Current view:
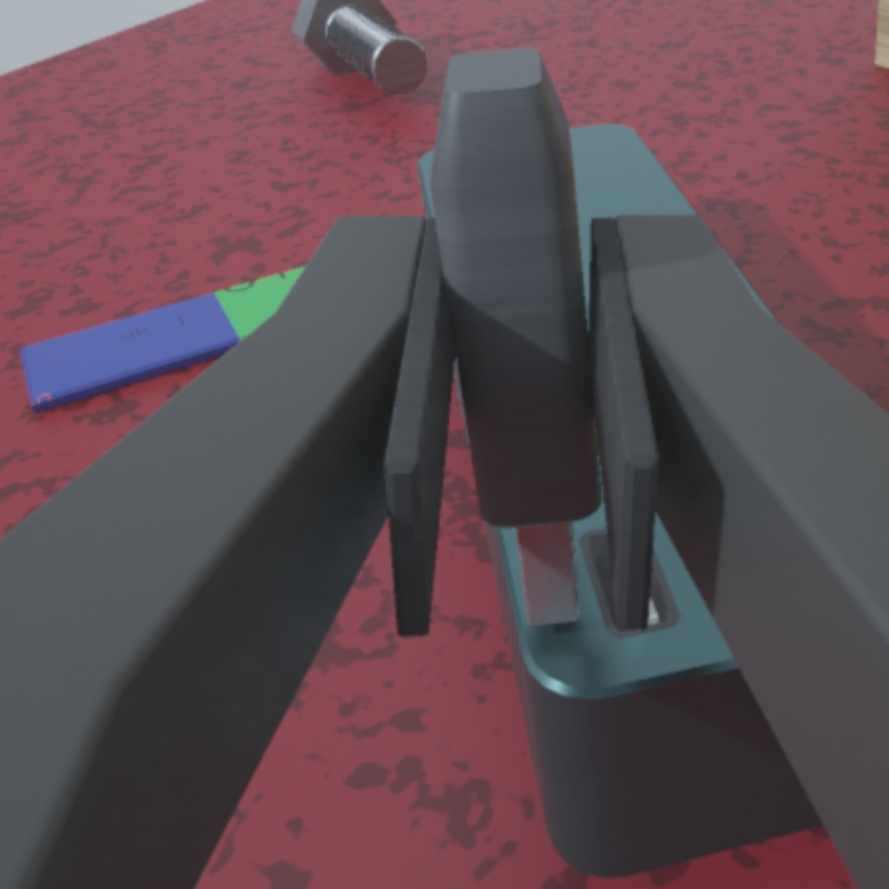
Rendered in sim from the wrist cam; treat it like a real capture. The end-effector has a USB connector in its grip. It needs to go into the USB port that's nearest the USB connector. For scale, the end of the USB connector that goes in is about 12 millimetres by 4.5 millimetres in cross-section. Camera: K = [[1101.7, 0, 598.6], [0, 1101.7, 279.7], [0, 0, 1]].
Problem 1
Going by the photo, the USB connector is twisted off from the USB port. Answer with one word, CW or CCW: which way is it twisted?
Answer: CW
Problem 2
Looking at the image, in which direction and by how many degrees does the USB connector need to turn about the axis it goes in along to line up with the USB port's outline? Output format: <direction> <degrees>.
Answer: counterclockwise 9
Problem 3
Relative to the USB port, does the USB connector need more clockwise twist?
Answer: No.
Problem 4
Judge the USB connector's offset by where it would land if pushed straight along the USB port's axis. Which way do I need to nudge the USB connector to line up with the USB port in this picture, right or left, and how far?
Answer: Right, 6.9 mm
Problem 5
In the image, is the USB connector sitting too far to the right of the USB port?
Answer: No
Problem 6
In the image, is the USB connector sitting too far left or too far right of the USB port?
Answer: Left
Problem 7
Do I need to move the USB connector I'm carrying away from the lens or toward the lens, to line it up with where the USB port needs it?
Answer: I need to move it away from the lens.
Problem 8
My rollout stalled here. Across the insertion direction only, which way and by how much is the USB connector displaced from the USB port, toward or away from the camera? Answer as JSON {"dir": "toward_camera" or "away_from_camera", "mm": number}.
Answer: {"dir": "toward_camera", "mm": 0.8}
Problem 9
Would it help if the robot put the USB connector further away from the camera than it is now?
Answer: Yes
